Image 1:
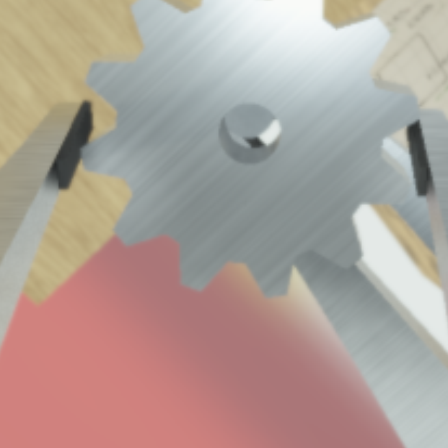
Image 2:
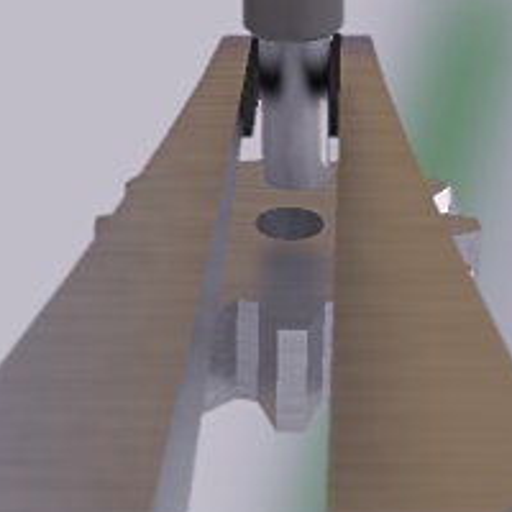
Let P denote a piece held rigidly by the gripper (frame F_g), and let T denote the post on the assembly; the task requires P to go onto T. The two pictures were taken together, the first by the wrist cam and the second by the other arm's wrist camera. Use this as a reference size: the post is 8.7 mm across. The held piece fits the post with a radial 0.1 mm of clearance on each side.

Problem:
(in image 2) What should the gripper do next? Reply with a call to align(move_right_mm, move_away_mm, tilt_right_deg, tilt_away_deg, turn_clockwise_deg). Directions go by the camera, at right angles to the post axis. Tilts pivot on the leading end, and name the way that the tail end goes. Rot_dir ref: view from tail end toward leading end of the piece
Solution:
align(1.0, 1.0, 2, 0, 0)
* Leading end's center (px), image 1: (253, 119)
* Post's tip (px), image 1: (248, 111)
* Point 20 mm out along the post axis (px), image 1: (237, 136)
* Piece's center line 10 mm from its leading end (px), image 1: (250, 129)
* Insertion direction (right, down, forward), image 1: [0.03, -0.20, 0.98]
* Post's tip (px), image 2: (296, 175)
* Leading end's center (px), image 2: (289, 223)
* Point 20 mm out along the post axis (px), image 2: (299, 311)
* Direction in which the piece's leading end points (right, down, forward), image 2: [0.04, -0.94, -0.35]
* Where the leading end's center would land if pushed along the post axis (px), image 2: (288, 179)
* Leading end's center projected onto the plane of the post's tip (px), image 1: (256, 112)
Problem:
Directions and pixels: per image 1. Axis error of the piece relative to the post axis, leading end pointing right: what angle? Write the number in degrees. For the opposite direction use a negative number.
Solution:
-2
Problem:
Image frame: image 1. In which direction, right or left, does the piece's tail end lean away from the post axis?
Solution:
Right
